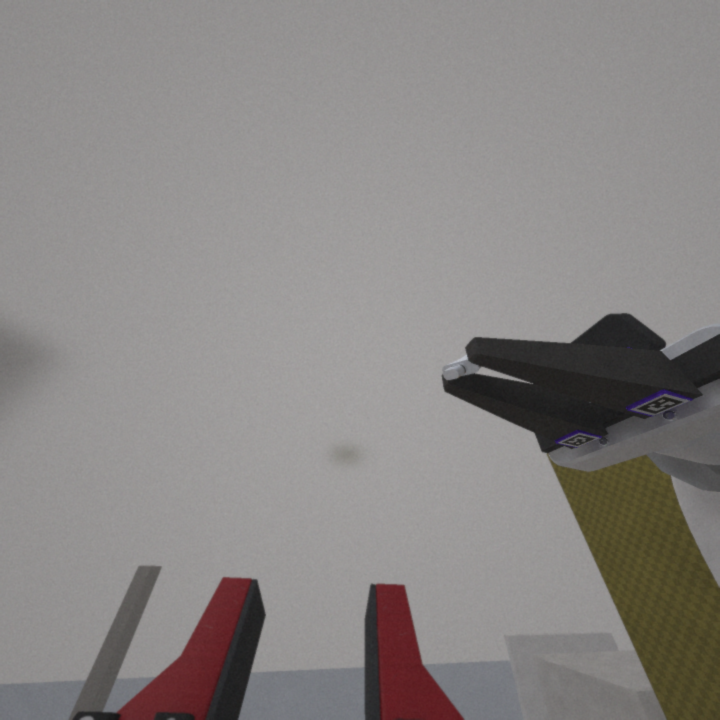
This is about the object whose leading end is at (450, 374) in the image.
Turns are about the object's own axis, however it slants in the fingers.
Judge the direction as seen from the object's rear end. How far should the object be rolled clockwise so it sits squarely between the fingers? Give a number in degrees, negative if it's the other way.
28
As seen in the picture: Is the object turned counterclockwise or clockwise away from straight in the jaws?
Clockwise
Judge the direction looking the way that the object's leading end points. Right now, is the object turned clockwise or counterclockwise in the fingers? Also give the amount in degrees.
Counterclockwise, 28 deg
